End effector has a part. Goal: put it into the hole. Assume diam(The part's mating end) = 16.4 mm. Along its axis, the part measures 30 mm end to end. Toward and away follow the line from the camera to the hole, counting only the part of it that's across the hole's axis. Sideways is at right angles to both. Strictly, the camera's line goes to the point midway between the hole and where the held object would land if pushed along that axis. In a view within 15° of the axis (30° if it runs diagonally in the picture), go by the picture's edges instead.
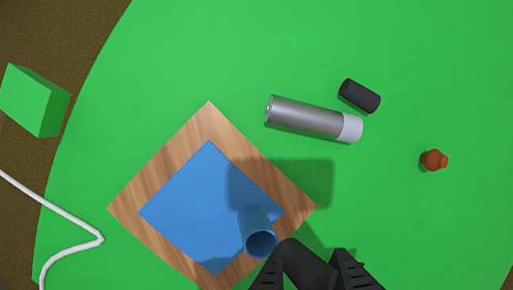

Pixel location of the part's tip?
(286, 250)

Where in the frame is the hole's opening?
(261, 244)

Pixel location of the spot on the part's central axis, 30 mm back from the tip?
(322, 286)

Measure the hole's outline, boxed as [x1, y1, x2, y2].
[245, 231, 276, 256]

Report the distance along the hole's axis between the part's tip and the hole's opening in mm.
18.9 mm

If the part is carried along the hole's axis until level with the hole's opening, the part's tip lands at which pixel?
(277, 234)

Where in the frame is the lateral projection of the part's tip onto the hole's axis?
(268, 261)

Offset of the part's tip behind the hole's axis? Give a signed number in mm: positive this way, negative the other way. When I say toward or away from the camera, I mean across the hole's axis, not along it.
-2.1

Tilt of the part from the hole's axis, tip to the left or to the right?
Left

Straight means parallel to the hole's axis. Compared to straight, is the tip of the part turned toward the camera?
Yes
